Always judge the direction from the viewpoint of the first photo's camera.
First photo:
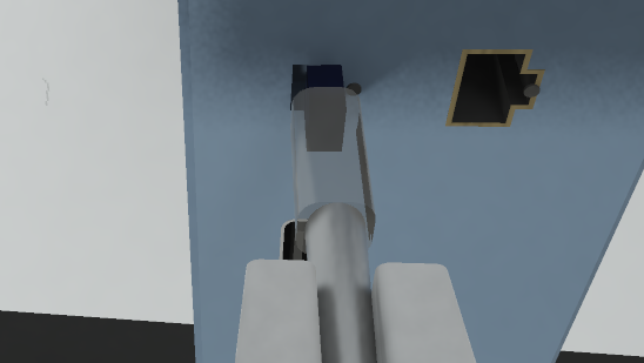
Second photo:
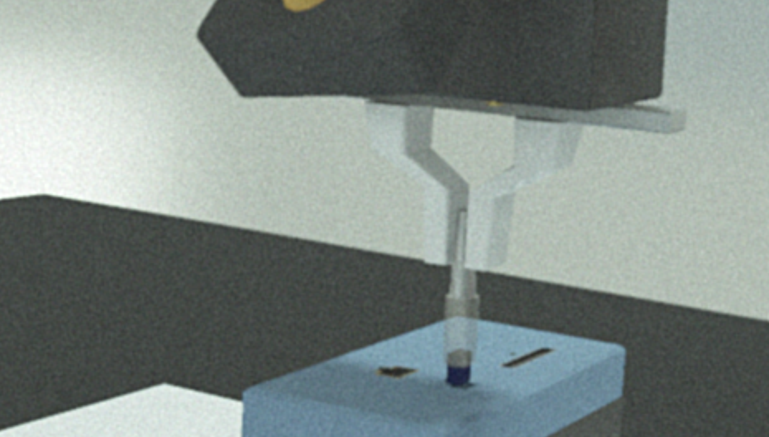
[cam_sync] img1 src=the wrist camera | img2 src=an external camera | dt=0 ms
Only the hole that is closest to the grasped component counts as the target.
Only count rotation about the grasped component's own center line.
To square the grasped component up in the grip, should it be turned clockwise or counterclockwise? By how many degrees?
0°
